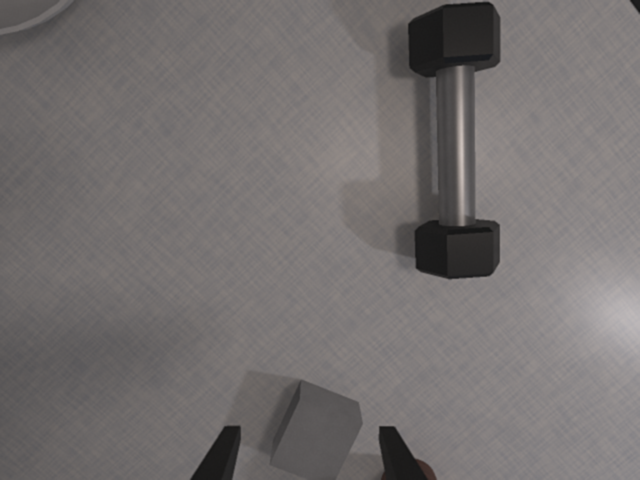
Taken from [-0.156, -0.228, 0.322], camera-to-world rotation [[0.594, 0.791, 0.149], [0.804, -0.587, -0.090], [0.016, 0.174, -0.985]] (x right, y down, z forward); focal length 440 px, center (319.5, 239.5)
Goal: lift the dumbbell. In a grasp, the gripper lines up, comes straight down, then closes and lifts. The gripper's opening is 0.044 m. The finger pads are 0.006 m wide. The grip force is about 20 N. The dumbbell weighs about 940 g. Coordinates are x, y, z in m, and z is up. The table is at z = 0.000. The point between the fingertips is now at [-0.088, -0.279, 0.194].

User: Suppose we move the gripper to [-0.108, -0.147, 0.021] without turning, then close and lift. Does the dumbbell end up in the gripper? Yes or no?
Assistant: Yes
